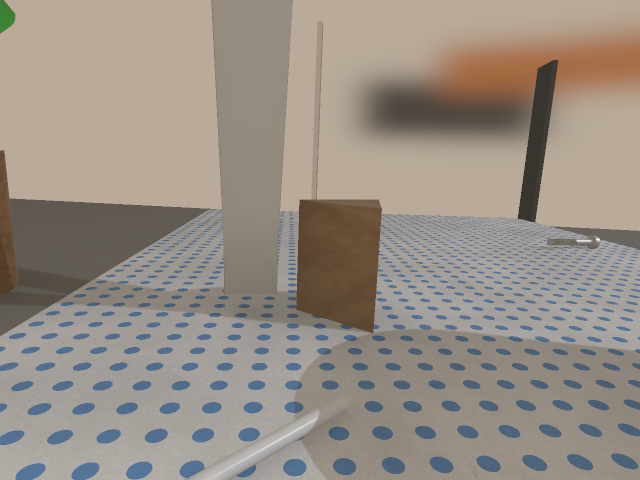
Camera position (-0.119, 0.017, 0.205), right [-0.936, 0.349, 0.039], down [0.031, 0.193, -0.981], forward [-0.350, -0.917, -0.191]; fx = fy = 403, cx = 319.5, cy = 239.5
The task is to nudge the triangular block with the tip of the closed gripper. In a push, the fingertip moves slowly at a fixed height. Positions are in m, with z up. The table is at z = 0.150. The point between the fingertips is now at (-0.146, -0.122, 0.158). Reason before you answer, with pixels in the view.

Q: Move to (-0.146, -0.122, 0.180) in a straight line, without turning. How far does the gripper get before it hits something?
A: Path of the gripper's tip: (250, 289) to (251, 229)
Height above the table: 0.008 m to 0.030 m
Nothing is in the way.
Answer: All the way
